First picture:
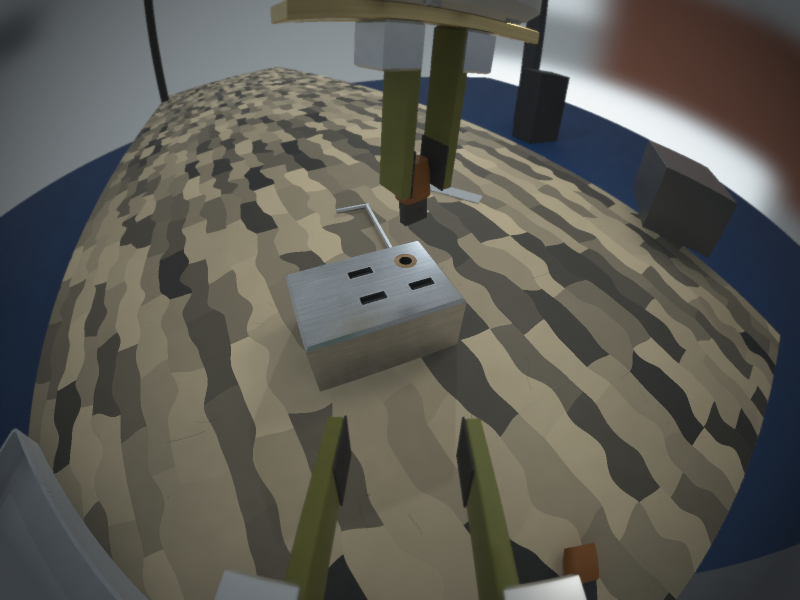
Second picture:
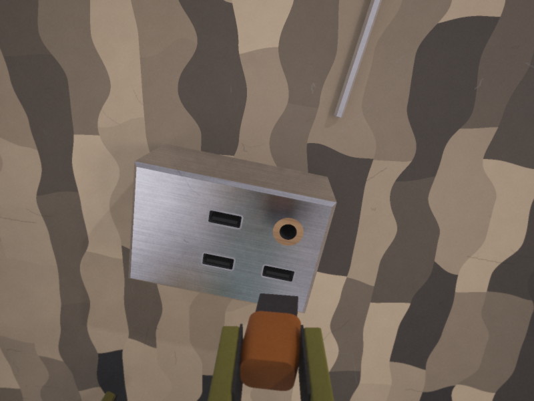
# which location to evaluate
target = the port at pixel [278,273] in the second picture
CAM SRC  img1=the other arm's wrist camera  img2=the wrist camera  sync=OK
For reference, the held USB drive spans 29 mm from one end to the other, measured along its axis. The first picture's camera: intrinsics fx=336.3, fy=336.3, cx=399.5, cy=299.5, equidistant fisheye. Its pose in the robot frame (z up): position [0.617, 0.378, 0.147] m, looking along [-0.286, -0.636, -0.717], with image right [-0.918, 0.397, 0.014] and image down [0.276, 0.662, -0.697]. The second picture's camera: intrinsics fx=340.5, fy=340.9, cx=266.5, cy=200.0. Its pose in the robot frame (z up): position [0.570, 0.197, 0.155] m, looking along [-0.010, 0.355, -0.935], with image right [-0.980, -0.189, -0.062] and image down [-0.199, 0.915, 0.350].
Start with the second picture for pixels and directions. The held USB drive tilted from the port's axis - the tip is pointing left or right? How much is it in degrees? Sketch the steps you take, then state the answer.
Tip at (278, 300)
20 mm back along its center line: (271, 346)
If it were straight, that would be at (276, 348)
The difference has a component of 5.1 px left
At about 3.89 px/mm, that's 5.1 / 3.89 = 1.3 mm
Its back end leans asin(1.3 / 20) = 4° that way, so its tip points right
Answer: right, 4°
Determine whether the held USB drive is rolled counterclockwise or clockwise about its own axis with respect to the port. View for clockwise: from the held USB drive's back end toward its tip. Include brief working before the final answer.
Across its tip, its midline runs from (259, 298) to (298, 301)
Matched to the port, that would run from (260, 295) to (297, 304)
So it's rolled about 11° counterclockwise
Answer: counterclockwise
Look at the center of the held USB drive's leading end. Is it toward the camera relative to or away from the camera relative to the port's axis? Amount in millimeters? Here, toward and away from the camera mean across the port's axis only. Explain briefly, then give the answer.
The second picture: tip at (278, 300), port at (278, 273)
The first picture: tip at (413, 220), port at (421, 283)
Let g be the gap along the axis, d the offset away from the second picture's camera, and s the offset to the right in the second picture
s ≈ 0.7 mm
In the second picture it looks 8.1 mm out along the axis: 0.54 g + 0.84 d = 8.1
In the first picture it looks 28.2 mm out along the axis: 0.73 g - 0.53 d + 0.42 s = 28.2
Solving: g = 30.8 mm, d = -10.2 mm
Answer: toward, 10.2 mm
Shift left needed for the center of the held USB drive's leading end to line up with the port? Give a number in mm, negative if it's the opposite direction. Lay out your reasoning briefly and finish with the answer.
Tip at (278, 300), port at (278, 273)
Gap along the axis ≈ 30.7 mm
Pushed straight in, it lands at (281, 252)
Its miss has a component of 1.9 px right
Scale that way ≈ 2.49 px/mm
Offset = 1.9 / 2.49 = 0.8 mm
Answer: 0.8
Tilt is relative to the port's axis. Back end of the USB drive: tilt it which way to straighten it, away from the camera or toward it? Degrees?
Away from the camera, 2°
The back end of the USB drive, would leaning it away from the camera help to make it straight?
Yes
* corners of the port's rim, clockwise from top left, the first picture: (407, 283), (430, 277), (435, 283), (412, 290)
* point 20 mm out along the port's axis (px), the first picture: (424, 251)
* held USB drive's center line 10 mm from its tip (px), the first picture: (413, 200)
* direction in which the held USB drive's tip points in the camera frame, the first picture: [0.06, 0.69, 0.72]
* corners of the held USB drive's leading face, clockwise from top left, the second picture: (259, 292), (298, 295), (297, 308), (259, 304)
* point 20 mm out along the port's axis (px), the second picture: (276, 304)
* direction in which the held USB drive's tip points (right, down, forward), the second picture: [0.13, -0.32, 0.94]
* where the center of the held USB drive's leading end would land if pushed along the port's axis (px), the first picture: (411, 271)
